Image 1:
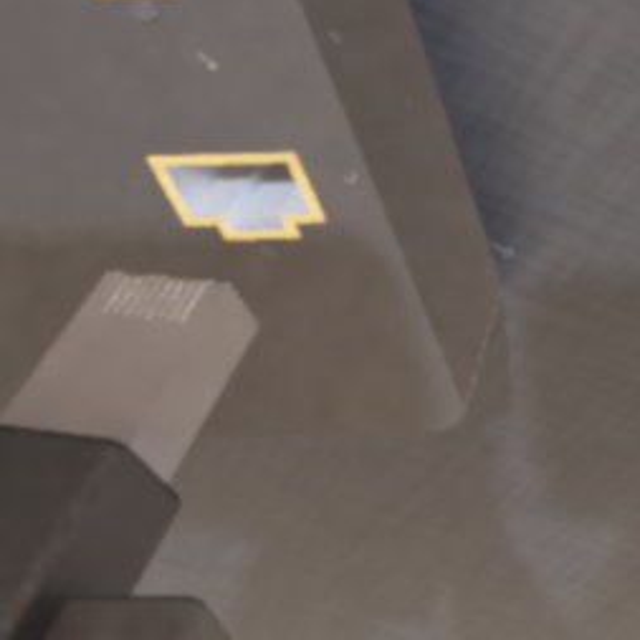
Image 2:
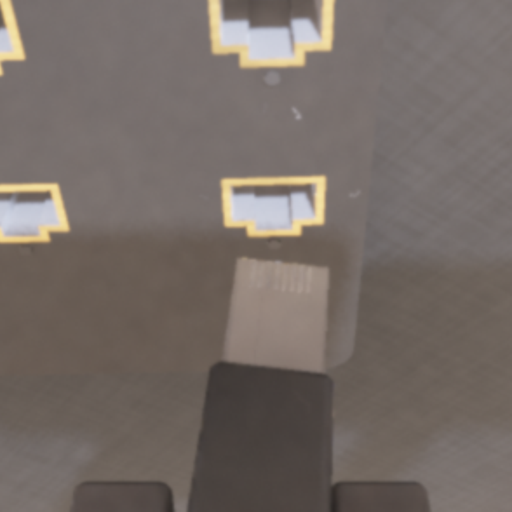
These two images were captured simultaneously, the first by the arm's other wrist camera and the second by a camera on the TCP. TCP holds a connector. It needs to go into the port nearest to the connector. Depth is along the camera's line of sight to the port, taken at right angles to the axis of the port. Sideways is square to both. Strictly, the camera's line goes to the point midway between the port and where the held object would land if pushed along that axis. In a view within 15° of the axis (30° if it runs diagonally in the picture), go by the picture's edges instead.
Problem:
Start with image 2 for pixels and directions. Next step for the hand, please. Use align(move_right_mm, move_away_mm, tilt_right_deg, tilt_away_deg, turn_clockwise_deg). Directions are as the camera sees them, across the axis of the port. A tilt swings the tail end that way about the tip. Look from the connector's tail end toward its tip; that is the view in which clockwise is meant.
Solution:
align(-0.6, -0.9, 8, -7, -2)
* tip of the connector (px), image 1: (186, 297)
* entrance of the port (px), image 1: (238, 190)
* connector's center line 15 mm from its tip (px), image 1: (78, 461)
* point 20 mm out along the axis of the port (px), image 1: (130, 361)
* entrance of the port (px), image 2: (273, 202)
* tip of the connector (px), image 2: (282, 275)
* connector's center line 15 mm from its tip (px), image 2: (271, 388)
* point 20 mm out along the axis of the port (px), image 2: (280, 320)
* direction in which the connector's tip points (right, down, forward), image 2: [0.13, -0.68, 0.72]
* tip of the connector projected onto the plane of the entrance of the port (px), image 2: (277, 206)
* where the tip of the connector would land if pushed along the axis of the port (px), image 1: (248, 196)
